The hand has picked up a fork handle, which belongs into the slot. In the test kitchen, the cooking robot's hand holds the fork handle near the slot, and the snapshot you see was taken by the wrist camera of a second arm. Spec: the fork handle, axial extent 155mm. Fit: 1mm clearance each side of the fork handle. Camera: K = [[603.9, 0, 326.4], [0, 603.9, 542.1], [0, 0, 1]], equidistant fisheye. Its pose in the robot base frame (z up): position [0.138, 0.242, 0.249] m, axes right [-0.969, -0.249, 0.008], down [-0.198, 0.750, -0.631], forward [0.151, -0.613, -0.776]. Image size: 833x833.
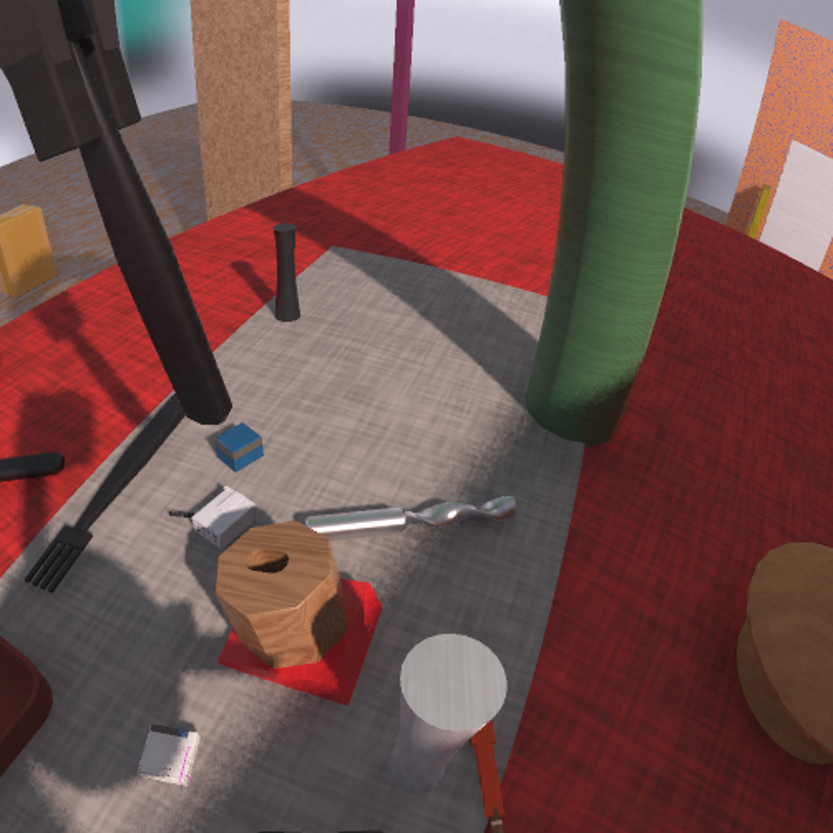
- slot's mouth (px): [266, 560]
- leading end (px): [212, 418]
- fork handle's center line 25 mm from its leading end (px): [185, 355]
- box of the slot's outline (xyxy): [245, 549, 288, 573]
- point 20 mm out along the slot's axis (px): [252, 524]
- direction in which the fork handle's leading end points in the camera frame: [0.19, 0.59, 0.78]
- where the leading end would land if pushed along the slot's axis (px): [267, 559]
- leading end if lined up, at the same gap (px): [212, 419]
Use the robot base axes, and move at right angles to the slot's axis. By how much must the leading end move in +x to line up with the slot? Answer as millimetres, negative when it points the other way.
+0.1
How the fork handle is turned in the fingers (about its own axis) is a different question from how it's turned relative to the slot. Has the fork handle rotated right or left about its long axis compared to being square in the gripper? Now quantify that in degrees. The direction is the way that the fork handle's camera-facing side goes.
2° right
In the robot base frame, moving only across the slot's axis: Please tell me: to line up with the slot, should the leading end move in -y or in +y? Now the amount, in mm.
0.5 mm +y
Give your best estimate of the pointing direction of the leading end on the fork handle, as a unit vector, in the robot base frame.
[-0.18, -0.08, -0.98]
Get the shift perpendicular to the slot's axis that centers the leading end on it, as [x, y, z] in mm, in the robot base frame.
[0.1, 0.5, 0.0]
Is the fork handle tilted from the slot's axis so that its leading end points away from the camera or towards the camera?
away
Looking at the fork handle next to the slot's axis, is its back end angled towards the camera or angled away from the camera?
towards
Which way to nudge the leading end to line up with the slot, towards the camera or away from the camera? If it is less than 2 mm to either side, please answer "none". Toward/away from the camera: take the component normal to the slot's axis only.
none
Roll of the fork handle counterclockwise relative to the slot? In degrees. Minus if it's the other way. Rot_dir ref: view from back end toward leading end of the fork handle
+4
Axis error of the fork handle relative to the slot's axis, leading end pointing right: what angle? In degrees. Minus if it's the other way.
+2
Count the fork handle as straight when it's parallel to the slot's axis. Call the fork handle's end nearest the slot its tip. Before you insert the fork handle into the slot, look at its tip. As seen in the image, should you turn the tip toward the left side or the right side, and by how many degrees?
The left side, 2 degrees
